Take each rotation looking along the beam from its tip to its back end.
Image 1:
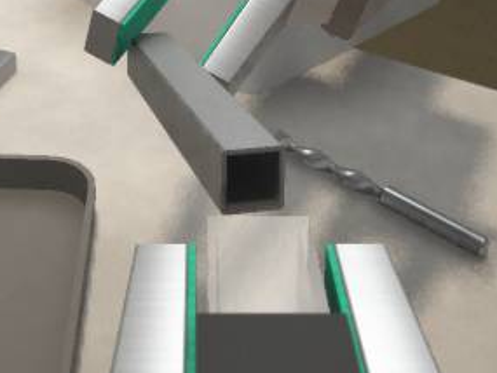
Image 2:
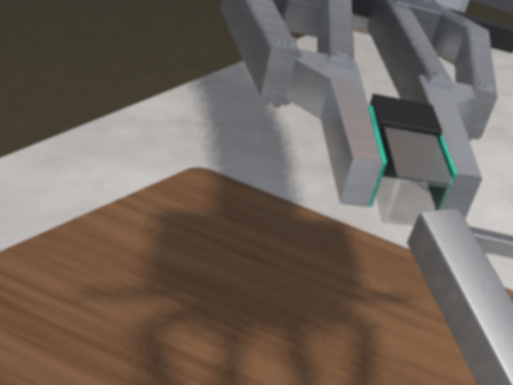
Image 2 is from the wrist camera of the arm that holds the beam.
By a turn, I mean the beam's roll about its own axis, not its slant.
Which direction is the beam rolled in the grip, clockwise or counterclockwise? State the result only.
Counterclockwise
